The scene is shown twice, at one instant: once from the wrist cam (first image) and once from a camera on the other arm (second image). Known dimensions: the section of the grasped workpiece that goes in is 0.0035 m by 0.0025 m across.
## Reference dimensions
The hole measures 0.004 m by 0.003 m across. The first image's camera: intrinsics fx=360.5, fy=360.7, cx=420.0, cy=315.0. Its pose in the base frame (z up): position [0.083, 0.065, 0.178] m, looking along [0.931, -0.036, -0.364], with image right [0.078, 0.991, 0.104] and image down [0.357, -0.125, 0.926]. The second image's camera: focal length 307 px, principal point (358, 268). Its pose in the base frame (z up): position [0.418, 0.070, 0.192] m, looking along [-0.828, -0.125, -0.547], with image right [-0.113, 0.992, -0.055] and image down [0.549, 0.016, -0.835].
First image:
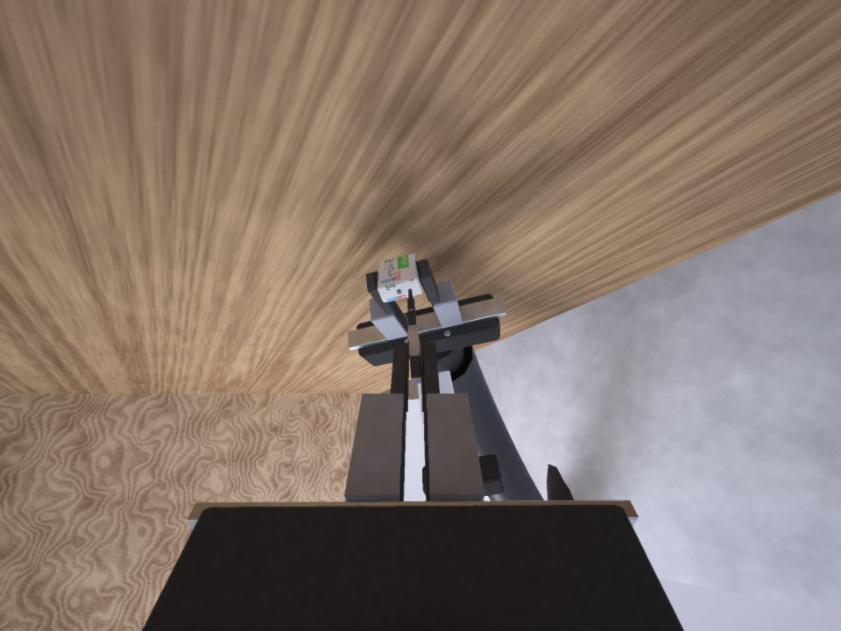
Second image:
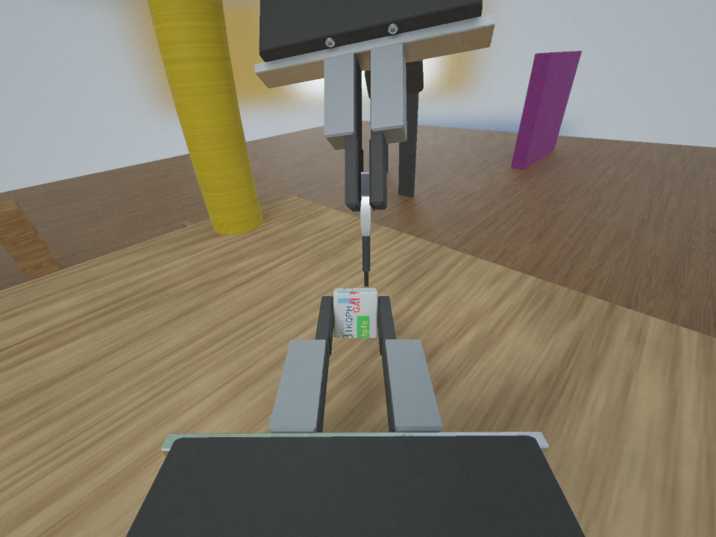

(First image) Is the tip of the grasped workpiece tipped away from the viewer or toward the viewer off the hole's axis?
Toward
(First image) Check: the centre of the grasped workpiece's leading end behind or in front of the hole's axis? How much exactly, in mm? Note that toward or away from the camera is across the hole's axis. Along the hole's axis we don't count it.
In front, 2.1 mm
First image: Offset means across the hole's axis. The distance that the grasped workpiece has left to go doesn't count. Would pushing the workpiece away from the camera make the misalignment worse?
No
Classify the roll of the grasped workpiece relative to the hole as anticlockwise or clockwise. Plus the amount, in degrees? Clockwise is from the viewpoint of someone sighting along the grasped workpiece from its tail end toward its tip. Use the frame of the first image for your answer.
Unclear from this view: probably between 30.0 degrees clockwise and 22.0 degrees anticlockwise. I'd look again from closer, or from another side.
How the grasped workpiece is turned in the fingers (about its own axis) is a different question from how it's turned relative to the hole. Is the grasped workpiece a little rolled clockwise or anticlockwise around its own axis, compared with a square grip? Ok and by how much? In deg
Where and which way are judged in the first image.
Unclear from this view: somewhere between 21.0 degrees clockwise and 31.0 degrees anticlockwise. I'd look again from closer, or from another side.
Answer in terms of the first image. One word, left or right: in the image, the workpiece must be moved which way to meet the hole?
left
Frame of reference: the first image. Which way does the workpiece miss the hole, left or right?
right
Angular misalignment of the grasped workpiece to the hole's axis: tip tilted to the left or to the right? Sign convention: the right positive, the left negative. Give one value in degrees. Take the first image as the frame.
-0.2
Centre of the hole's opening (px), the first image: (399, 291)
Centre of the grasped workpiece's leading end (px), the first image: (410, 290)
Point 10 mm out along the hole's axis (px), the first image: (399, 302)
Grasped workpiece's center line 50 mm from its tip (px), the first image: (415, 358)
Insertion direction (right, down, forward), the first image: [-0.06, -0.69, 0.72]
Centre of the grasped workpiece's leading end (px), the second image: (366, 286)
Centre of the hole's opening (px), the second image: (354, 290)
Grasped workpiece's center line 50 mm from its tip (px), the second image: (366, 197)
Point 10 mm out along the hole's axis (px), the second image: (354, 273)
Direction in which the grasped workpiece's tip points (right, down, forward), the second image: [0.01, 0.98, 0.20]
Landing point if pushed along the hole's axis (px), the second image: (366, 289)
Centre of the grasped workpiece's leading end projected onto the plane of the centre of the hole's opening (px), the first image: (410, 288)
